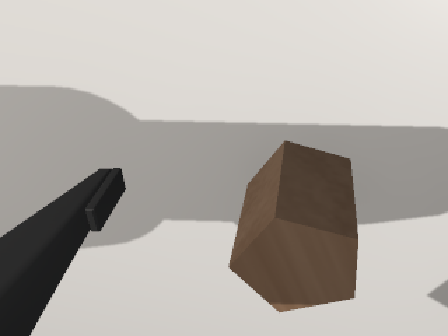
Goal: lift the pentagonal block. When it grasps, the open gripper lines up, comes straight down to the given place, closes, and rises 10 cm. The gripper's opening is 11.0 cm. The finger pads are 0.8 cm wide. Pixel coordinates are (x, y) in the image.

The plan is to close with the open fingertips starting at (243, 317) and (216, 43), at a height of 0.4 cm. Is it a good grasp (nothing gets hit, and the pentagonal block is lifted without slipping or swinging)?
No.
